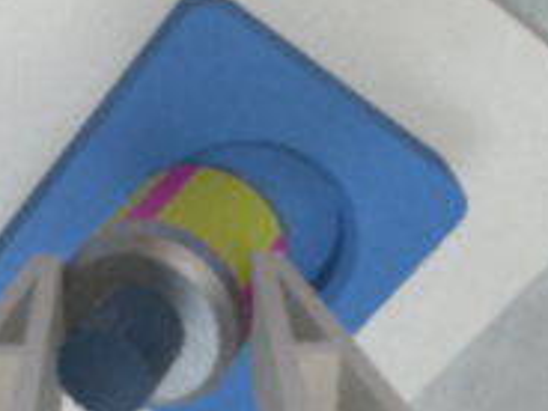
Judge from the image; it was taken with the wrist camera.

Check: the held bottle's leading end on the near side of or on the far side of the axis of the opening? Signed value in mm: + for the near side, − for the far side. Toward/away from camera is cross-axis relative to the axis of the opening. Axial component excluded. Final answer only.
+6
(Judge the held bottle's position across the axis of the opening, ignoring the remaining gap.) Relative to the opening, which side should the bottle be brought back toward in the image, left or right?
Right
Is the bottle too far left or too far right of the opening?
left
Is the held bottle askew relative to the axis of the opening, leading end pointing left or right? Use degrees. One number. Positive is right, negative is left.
+20
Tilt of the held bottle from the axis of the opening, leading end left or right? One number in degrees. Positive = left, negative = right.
-20
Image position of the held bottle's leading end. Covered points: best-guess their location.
(210, 235)
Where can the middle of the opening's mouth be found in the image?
(245, 246)
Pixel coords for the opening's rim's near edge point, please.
(232, 152)
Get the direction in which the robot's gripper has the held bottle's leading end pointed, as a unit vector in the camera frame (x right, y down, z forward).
[0.36, -0.39, 0.85]
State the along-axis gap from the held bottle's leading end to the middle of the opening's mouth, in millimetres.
7 mm
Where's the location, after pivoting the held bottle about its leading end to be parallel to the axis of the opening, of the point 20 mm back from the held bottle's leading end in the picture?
(217, 299)
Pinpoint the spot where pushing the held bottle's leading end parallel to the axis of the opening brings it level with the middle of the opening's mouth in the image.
(208, 215)
